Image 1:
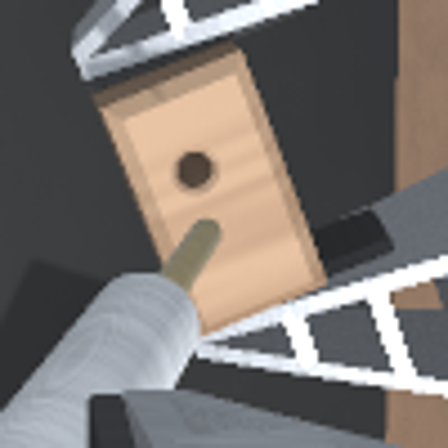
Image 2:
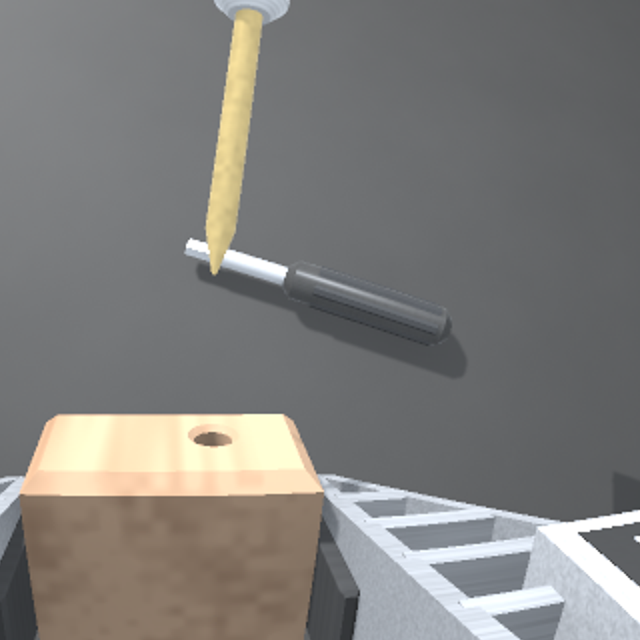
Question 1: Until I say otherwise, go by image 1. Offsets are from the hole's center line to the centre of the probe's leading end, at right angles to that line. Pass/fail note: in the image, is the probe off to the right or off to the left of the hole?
Off to the left
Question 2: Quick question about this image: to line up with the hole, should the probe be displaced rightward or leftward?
It should be displaced rightward.
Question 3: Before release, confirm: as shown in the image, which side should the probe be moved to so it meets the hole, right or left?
Right
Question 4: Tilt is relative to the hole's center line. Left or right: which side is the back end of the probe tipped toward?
Left
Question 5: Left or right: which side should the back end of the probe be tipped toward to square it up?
Right
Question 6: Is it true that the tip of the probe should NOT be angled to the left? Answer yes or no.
no
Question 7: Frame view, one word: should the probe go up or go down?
up
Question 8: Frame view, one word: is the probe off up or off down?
down
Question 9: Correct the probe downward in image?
No
